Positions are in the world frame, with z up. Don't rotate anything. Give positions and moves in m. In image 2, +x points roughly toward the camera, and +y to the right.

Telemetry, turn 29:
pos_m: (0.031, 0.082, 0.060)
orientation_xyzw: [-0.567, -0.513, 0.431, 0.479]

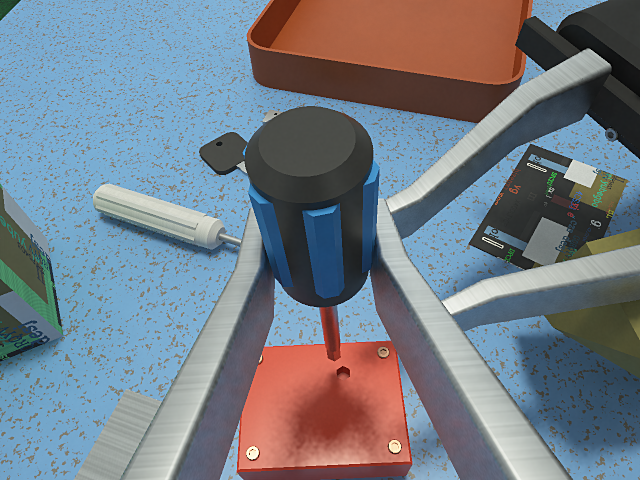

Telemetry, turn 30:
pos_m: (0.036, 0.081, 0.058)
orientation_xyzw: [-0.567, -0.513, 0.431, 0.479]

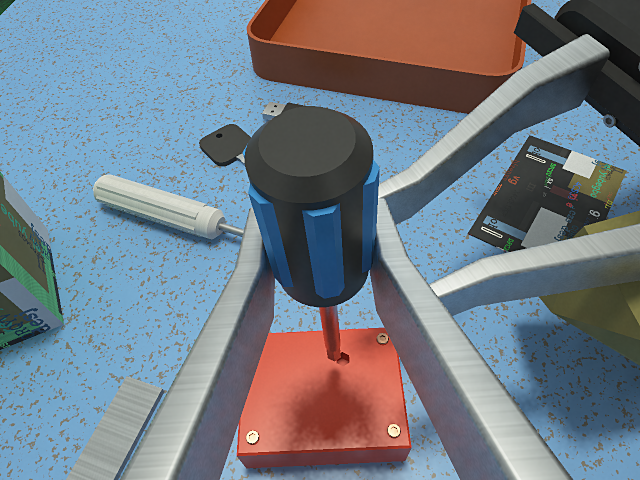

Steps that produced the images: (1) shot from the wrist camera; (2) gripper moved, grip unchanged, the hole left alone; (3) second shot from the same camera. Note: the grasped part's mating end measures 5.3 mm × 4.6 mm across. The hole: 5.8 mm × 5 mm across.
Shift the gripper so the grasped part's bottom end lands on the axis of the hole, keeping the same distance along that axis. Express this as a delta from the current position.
(-0.003, 0.004, 0.000)

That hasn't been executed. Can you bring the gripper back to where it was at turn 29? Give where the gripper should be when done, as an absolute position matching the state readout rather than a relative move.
(0.031, 0.082, 0.060)

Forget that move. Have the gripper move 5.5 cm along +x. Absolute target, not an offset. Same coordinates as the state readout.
(0.091, 0.081, 0.058)

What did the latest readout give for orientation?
[-0.567, -0.513, 0.431, 0.479]
